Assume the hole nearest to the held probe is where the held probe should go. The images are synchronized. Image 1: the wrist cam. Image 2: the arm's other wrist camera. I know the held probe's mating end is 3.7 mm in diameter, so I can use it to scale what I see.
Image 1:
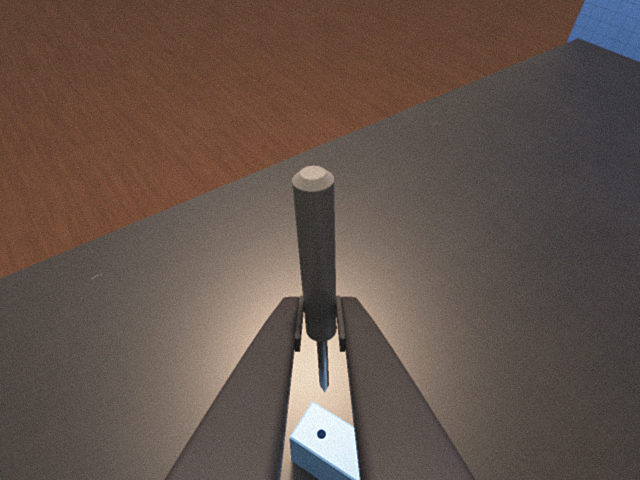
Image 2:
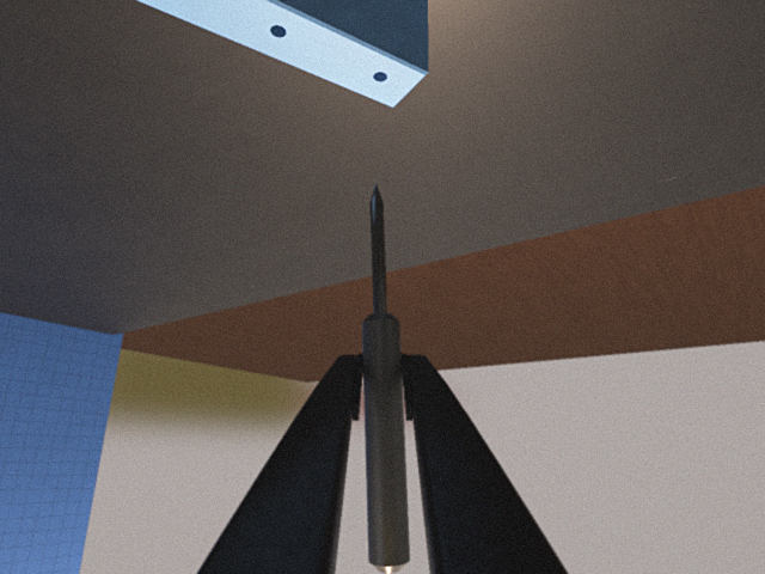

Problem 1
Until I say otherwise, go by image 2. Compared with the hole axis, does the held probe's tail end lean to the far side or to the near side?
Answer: Far side
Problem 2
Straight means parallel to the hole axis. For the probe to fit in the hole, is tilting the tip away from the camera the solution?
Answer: Yes
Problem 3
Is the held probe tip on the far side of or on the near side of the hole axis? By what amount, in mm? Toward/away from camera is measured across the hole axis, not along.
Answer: 5 mm to the far side
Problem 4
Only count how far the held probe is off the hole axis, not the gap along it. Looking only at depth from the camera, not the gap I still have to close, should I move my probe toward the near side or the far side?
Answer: Toward the near side.
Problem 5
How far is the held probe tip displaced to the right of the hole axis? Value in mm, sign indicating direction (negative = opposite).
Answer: 0
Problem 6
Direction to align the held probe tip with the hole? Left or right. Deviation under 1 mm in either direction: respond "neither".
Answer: neither
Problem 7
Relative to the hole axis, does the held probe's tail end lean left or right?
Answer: Right
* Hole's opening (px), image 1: [321, 434]
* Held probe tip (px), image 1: [324, 391]
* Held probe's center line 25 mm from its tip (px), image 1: [322, 353]
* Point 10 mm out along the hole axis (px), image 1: [322, 425]
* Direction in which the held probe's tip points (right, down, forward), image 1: [0.04, 0.76, 0.65]
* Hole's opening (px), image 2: [380, 76]
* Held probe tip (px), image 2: [375, 184]
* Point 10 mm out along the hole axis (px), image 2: [379, 105]
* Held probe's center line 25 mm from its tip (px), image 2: [379, 271]
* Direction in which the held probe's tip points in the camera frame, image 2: [-0.04, -0.98, 0.20]
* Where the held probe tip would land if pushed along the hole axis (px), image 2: [378, 88]
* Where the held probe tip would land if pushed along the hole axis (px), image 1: [322, 422]
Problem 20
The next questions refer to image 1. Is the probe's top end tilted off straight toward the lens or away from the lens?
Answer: Away from the lens, 6 degrees.
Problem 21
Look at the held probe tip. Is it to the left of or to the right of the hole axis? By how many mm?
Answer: 0 mm
